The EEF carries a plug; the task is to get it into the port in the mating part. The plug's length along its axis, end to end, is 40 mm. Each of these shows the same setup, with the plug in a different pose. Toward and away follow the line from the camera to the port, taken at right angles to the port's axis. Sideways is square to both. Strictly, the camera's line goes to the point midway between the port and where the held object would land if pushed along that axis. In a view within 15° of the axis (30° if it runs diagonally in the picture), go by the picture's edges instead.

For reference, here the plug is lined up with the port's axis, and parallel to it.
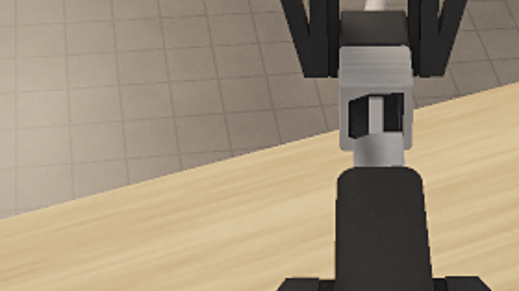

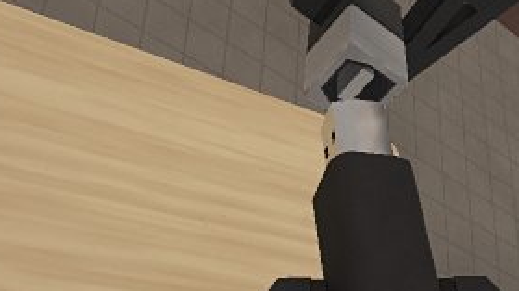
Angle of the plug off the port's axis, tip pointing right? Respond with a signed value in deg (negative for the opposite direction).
-8

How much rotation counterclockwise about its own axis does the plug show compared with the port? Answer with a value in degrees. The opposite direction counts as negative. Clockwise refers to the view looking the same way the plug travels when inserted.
22

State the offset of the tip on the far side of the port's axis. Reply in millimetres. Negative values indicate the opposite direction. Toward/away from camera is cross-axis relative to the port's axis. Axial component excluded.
-2

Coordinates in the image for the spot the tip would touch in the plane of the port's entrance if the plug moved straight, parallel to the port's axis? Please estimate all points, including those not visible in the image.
[349, 76]

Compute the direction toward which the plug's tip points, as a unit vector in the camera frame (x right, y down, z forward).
[-0.14, -0.77, 0.62]

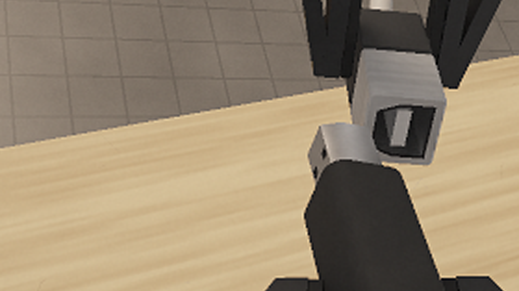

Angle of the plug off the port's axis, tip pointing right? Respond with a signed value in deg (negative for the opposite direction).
-6

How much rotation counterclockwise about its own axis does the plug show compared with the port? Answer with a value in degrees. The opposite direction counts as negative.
-12

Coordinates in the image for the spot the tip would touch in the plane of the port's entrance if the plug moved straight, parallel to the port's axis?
[335, 135]

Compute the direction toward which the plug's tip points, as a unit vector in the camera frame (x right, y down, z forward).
[-0.20, -0.64, 0.74]

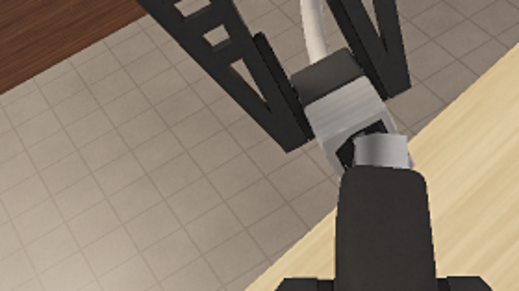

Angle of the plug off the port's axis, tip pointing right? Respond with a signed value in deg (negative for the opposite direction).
15

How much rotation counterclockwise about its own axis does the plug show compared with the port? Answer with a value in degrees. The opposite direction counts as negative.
-31

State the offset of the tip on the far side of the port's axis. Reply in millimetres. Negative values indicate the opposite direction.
-2

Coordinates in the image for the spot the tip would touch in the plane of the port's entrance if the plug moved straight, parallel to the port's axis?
[370, 141]

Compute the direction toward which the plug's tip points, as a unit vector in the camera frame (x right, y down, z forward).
[-0.01, -0.58, 0.82]

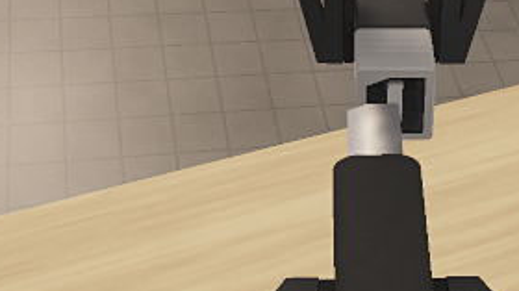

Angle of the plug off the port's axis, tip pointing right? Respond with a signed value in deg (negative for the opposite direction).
-1

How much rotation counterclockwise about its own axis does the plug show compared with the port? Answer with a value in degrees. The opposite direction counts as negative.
1

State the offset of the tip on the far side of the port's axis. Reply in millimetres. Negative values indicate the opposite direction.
0

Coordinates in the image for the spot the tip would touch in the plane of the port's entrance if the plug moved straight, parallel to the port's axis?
[372, 108]

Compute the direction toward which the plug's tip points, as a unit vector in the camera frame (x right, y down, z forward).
[-0.03, -0.75, 0.66]

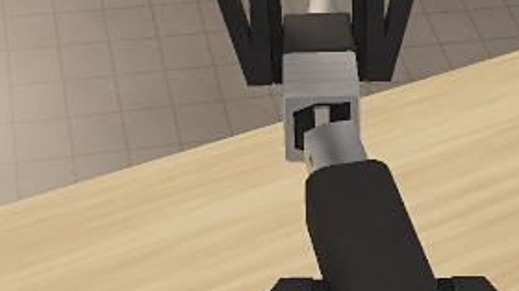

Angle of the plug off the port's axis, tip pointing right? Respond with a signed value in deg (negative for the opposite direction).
-10

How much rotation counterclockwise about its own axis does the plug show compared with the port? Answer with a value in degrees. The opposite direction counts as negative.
0

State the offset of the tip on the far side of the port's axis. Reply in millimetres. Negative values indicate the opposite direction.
-1

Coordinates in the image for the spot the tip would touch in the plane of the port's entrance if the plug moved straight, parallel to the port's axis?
[326, 121]

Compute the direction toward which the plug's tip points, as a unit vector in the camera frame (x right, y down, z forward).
[-0.24, -0.64, 0.73]

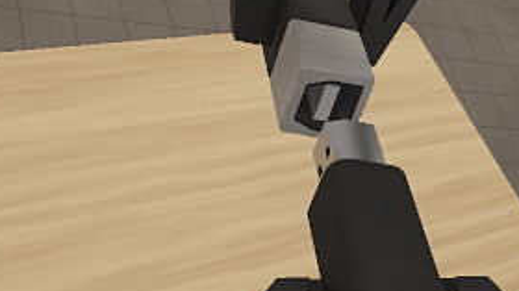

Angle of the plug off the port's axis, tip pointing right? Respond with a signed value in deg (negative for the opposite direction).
1

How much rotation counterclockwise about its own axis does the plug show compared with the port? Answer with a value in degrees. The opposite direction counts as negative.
-1

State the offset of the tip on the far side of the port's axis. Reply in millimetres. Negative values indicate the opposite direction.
2

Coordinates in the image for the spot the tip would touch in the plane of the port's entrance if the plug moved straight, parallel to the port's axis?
[334, 118]

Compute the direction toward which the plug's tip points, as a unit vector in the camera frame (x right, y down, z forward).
[-0.18, -0.65, 0.73]
